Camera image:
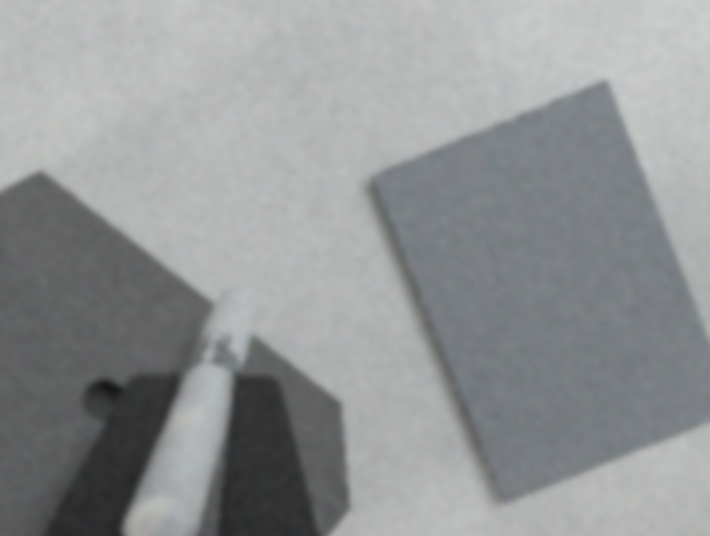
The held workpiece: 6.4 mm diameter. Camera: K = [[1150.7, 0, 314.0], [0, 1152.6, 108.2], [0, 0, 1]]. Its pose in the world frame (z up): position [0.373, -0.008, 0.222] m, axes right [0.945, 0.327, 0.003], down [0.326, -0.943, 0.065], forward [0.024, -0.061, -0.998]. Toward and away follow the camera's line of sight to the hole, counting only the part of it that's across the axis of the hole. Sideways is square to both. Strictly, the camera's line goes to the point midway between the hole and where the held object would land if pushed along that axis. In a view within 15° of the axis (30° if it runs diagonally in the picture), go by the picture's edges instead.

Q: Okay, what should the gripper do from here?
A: Tilt the held workpiece's back end 4° to the near side, pivoting on its tip. Move the held workpiece 12.5 mm left and 22.5 mm to the far side. Then push it straight in.
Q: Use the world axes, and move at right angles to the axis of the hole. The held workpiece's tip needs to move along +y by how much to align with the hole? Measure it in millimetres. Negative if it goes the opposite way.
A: -21.4
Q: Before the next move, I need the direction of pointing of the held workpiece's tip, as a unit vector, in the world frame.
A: [0.02, 0.06, -1.00]
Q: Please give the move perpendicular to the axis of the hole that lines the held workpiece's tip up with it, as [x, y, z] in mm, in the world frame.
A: [-14.3, -21.4, 0.0]
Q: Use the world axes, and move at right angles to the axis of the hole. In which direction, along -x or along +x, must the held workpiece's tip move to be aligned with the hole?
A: -x
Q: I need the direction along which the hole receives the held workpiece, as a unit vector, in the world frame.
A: [0.00, 0.00, -1.00]
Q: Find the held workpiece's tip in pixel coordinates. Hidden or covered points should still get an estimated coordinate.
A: (237, 303)
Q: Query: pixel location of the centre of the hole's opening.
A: (104, 400)
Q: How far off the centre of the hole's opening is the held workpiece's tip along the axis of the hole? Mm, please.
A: 2.1 mm
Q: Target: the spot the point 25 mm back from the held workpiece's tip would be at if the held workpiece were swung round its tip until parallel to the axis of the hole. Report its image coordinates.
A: (225, 349)
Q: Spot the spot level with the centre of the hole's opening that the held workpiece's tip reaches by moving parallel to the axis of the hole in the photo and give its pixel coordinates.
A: (238, 300)
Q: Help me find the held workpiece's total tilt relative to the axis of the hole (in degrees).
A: 4
